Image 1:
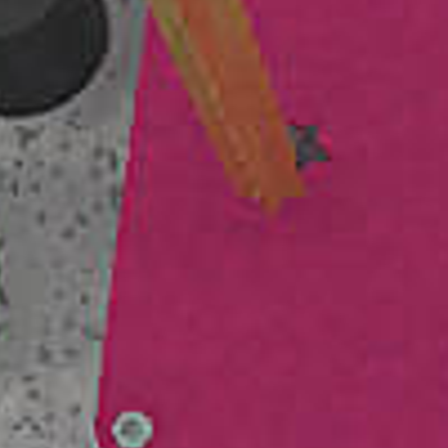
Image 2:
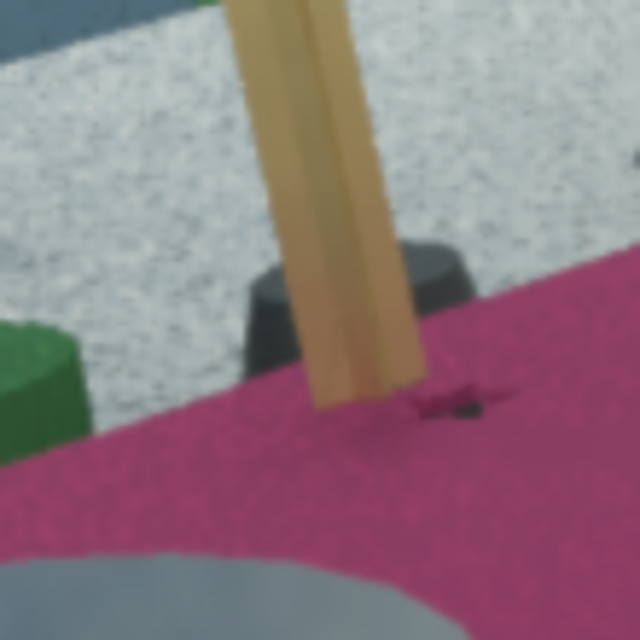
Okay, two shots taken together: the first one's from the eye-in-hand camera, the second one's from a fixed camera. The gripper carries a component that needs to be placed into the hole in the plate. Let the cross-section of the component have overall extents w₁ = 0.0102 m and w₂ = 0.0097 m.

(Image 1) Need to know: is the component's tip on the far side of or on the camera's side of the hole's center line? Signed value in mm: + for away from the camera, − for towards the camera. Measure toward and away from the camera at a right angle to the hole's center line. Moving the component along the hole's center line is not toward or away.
-6.4
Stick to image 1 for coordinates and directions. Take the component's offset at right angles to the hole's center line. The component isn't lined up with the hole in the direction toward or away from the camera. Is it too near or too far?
Too near
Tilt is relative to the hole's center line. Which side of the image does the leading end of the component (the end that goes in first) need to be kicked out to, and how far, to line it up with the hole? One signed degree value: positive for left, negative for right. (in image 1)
5°
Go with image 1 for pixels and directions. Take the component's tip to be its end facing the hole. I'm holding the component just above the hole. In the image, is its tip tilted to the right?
Yes
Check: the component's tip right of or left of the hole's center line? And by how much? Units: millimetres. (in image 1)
4.0 mm left
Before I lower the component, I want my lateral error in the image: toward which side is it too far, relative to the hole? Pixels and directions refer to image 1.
The left.
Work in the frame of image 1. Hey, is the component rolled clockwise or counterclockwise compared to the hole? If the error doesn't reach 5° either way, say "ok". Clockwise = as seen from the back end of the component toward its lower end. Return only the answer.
ok
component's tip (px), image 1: [272, 183]
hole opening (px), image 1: [295, 146]
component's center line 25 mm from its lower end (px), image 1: [243, 112]
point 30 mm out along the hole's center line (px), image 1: [286, 55]
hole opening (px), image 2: [455, 404]
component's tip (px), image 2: [366, 393]
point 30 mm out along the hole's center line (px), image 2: [403, 74]
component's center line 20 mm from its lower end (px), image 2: [316, 171]
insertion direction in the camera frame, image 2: [0.08, 0.95, 0.29]
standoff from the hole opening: 2.9 mm
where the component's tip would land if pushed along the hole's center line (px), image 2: [371, 424]
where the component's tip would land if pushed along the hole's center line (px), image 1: [273, 191]
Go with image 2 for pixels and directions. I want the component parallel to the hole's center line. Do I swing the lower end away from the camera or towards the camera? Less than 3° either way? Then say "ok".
away
